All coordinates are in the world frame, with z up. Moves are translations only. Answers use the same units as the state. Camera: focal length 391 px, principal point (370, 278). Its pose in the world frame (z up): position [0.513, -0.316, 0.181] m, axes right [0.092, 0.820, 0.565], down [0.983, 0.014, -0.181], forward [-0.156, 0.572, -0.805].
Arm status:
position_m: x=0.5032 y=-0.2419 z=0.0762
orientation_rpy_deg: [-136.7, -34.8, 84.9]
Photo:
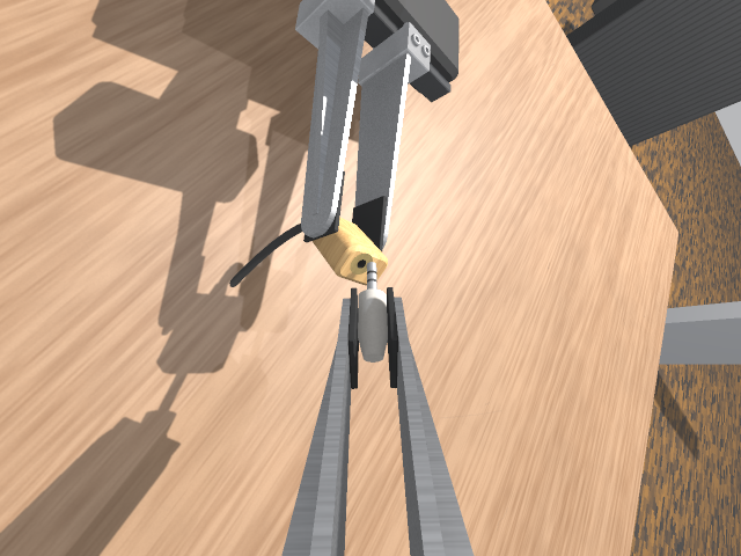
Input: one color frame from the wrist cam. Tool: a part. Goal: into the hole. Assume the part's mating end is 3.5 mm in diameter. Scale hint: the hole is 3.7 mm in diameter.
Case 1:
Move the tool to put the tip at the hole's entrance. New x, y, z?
x=0.5028 y=-0.2444 z=0.0735

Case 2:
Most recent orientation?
[-136.7, -34.8, 84.9]

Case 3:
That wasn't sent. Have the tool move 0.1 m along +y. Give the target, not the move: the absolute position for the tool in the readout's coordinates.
x=0.5032 y=-0.1419 z=0.0762
